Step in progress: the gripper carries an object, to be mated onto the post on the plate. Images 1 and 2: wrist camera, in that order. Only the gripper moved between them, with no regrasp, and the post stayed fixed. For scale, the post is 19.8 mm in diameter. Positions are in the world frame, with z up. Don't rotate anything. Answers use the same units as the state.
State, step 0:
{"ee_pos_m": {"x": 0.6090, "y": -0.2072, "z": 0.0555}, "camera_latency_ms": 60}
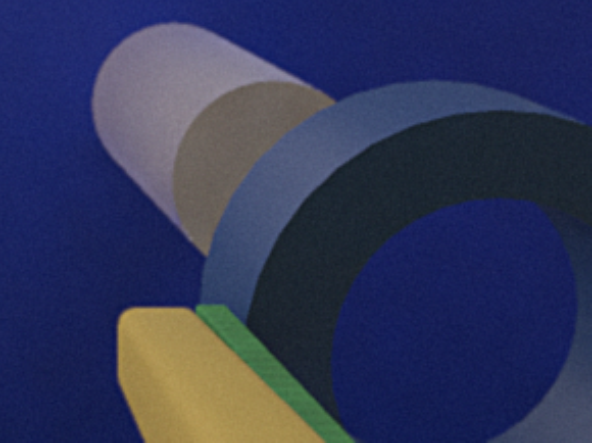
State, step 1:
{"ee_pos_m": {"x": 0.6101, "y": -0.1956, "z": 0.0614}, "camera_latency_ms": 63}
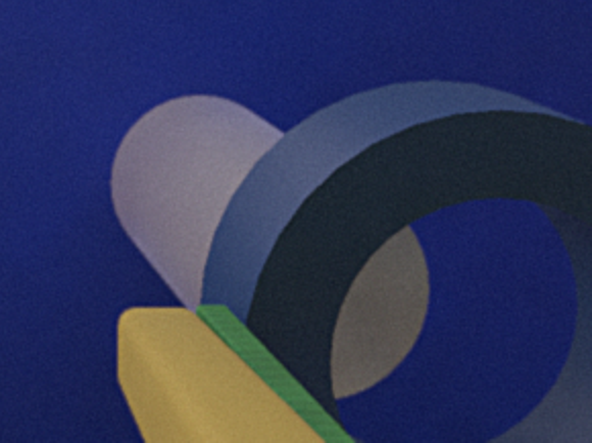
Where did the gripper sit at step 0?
{"x": 0.6090, "y": -0.2072, "z": 0.0555}
